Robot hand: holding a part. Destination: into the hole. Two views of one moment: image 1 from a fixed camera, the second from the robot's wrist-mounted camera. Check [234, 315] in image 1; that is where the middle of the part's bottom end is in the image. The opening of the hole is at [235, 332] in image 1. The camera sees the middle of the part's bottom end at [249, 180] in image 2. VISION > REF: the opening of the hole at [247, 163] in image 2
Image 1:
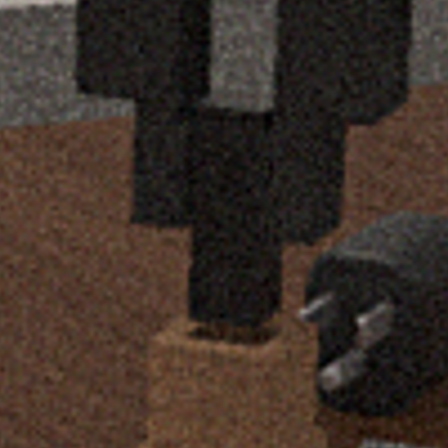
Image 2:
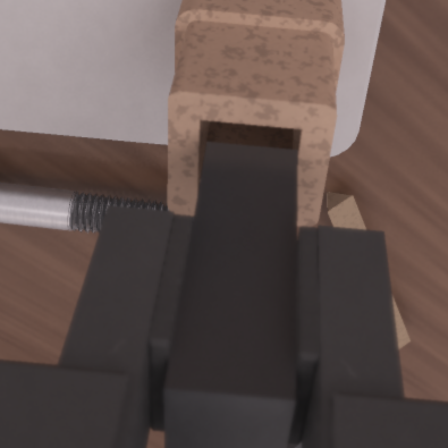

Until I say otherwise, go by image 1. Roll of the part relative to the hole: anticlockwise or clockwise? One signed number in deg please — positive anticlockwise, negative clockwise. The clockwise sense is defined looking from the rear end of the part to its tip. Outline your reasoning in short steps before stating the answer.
Across its tip, its midline runs from [200, 311] to [269, 319]
Matched to the hole, that would run from [200, 311] to [269, 319]
So it's rolled about 0°
So: 0
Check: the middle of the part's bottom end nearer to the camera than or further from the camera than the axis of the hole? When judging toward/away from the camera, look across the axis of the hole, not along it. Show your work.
Image 1: tip at [234, 315], hole at [235, 332]
Image 2: tip at [249, 180], hole at [247, 163]
Let g be the gap along the axis, d the offset away from image 1's camera, and s the offset to the right in image 1
s ≈ -0.3 mm
In image 1 it looks 3.0 mm out along the axis: 0.96 g + 0.28 d = 3.0
In image 2 it looks 2.4 mm out along the axis: 0.65 g + 0.72 d + 0.26 s = 2.4
Solving: g = 2.9 mm, d = 0.8 mm
So: Further
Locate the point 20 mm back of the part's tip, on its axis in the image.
[238, 207]
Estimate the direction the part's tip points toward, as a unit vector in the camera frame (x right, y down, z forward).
[-0.03, 0.96, 0.27]
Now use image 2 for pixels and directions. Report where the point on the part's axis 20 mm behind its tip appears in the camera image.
[239, 284]
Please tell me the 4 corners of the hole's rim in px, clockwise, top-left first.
[199, 119], [302, 129], [291, 204], [197, 195]
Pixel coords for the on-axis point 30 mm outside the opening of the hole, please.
[231, 327]
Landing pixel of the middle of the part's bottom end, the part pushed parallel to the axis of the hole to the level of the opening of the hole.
[250, 167]
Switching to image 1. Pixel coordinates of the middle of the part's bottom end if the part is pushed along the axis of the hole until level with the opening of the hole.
[234, 331]
